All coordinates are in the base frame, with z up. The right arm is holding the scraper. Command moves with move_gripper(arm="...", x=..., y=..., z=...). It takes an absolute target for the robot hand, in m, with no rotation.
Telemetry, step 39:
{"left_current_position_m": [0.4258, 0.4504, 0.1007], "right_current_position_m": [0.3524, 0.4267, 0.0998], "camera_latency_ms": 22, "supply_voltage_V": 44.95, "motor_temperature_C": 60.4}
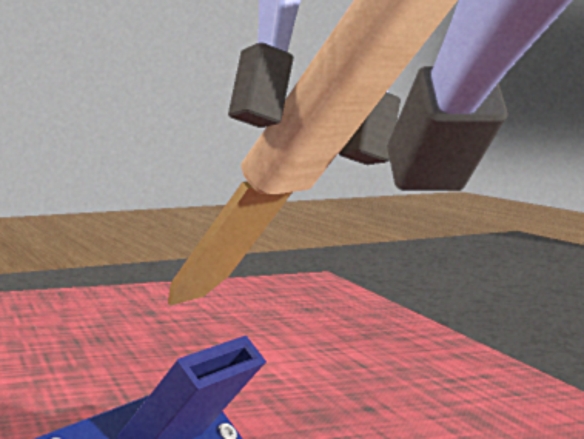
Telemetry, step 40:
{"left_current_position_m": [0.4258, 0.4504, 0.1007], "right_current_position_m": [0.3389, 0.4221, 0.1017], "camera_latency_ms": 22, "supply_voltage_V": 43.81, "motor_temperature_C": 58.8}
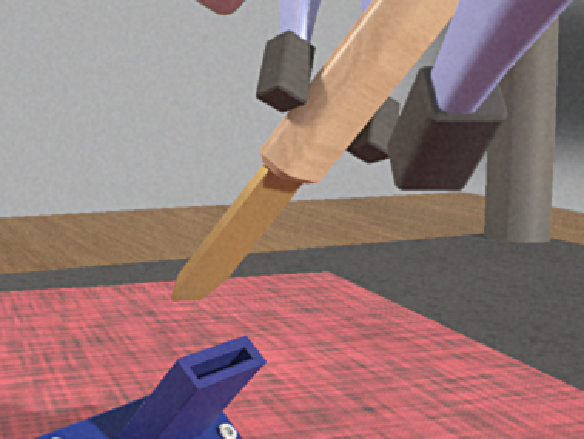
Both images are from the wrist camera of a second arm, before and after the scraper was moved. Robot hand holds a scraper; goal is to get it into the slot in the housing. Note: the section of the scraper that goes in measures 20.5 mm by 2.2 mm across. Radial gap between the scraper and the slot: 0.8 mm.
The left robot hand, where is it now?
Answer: [0.4258, 0.4504, 0.1007]
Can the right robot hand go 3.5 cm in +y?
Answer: move_gripper(arm="right", x=0.3389, y=0.4571, z=0.1017)
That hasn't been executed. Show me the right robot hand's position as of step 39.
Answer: [0.3524, 0.4267, 0.0998]
